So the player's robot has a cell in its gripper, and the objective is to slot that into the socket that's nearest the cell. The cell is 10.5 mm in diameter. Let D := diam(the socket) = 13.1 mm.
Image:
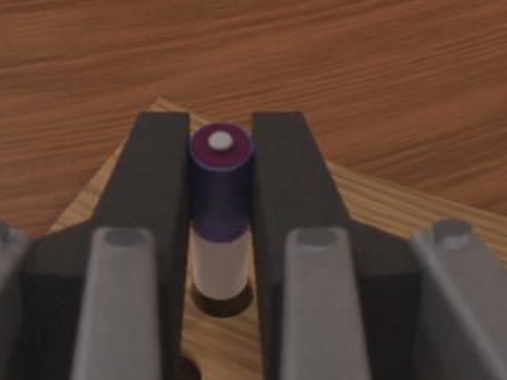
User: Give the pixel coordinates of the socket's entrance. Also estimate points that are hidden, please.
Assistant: (222, 290)

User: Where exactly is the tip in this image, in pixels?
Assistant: (220, 278)

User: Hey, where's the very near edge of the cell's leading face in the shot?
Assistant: (220, 299)

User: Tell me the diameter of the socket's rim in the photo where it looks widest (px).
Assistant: 62

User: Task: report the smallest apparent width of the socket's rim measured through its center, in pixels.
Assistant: 52

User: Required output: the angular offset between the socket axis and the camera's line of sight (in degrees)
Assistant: 27.9

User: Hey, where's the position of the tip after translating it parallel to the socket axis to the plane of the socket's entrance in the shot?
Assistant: (220, 298)

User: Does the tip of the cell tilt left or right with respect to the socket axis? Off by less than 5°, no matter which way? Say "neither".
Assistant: neither

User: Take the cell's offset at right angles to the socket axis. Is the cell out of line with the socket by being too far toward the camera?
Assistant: Yes

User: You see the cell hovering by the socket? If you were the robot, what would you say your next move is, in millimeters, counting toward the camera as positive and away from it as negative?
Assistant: -1.8 mm

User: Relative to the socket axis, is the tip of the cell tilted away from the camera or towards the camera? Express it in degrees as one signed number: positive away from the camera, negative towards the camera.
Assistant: -0.5
